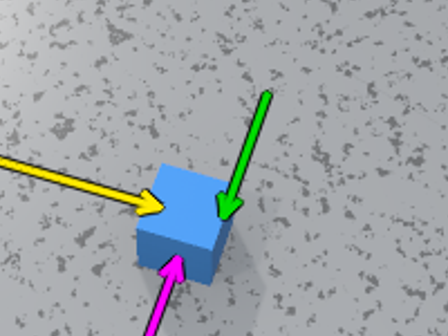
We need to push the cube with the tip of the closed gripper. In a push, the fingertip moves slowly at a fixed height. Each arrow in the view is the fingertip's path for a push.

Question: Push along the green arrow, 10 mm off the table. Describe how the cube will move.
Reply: It slides, and turns clockwise by about 25° (seen from above).
